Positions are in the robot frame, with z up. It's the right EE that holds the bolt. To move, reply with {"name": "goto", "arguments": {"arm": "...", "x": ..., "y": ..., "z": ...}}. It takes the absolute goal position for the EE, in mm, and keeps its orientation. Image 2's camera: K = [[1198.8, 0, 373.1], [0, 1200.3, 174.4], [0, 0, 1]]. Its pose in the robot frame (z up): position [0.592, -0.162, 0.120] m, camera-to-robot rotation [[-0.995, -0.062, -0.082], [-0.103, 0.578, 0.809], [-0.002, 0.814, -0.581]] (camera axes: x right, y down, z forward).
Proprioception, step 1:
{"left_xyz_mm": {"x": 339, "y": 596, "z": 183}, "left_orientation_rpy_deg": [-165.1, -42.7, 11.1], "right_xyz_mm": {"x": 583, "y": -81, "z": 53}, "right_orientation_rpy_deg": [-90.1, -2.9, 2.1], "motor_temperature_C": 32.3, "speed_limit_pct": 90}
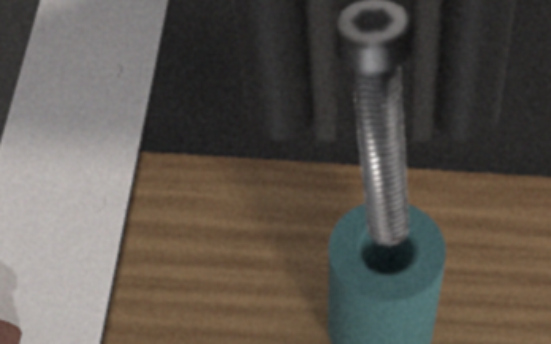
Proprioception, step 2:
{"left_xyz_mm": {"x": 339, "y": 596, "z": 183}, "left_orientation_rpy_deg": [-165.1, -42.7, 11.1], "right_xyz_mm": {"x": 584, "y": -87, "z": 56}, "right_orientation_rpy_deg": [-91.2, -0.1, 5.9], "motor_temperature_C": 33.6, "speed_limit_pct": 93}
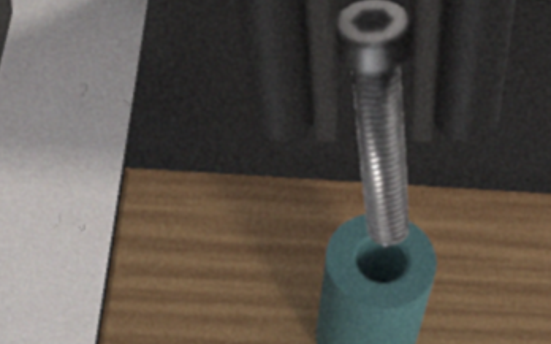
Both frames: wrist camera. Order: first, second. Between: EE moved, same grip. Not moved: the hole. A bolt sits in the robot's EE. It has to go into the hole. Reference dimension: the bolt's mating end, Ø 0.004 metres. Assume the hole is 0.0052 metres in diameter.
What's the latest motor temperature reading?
33.6 C

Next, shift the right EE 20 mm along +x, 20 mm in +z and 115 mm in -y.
{"name": "goto", "arguments": {"arm": "right", "x": 604, "y": -202, "z": 76}}

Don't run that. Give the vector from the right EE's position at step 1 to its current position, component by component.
{"x": 1, "y": -6, "z": 3}
